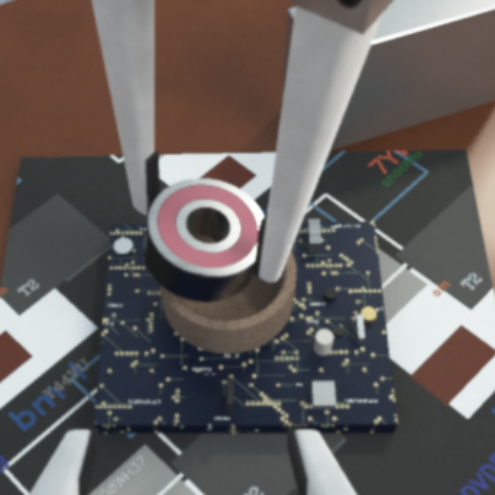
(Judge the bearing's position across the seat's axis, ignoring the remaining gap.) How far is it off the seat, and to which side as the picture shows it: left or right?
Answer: 9 mm to the left
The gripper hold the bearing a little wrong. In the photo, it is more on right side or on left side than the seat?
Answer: Left side
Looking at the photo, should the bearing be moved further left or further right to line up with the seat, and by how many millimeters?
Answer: Further right, 9 mm
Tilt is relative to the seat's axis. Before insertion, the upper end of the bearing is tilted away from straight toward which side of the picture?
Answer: Right
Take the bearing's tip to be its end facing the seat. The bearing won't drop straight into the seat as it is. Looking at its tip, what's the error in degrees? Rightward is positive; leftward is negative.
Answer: -11.5°
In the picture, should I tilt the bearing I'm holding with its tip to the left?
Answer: No
